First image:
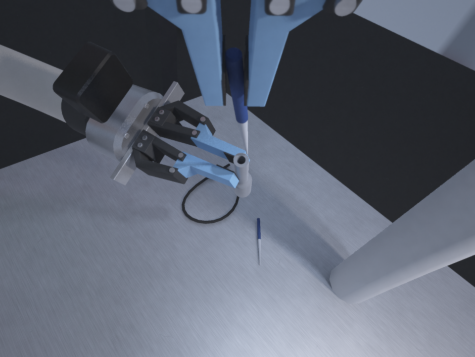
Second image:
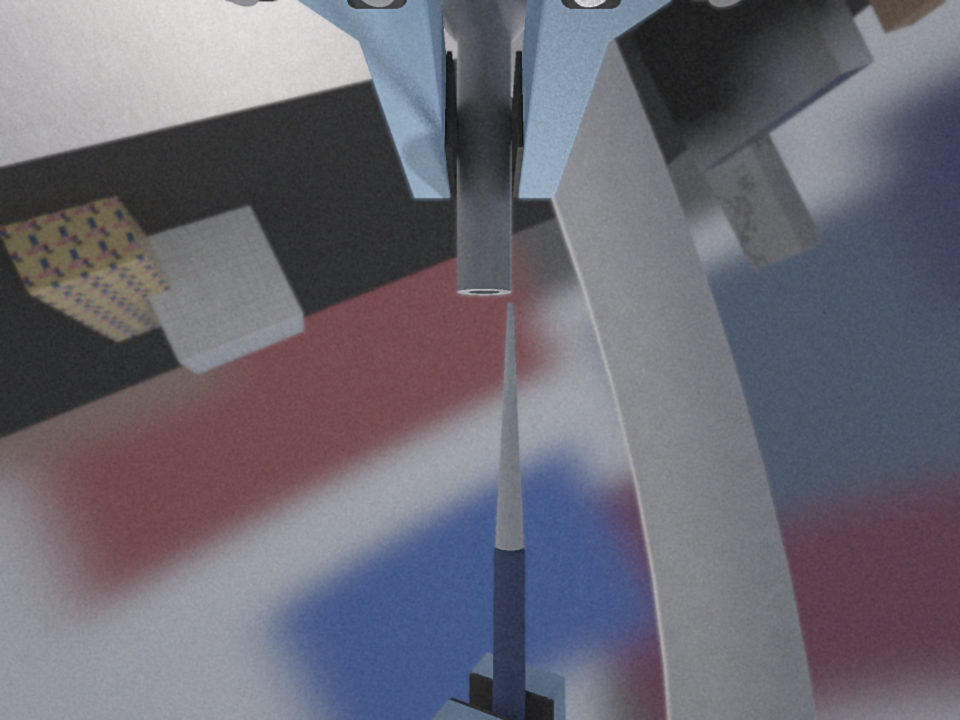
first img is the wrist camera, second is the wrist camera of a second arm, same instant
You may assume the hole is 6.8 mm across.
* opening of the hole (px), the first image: (241, 159)
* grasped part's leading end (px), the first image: (247, 153)
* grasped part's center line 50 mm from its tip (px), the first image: (242, 120)
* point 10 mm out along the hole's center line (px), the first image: (240, 155)
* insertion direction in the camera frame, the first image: [0.02, 0.26, 0.97]
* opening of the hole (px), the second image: (484, 292)
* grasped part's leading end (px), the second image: (510, 303)
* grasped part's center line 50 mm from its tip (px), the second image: (509, 537)
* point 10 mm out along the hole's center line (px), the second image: (484, 339)
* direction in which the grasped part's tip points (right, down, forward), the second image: [0.01, -1.00, 0.06]
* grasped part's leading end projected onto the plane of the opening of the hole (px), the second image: (510, 293)
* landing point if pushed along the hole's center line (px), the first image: (247, 154)
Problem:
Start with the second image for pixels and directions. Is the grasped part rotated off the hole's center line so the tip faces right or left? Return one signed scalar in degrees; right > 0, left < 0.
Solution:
0
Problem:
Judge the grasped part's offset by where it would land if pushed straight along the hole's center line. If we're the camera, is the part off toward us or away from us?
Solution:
away from us
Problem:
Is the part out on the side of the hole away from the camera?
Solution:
Yes
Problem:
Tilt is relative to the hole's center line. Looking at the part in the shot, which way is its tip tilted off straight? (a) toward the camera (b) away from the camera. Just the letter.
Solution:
b
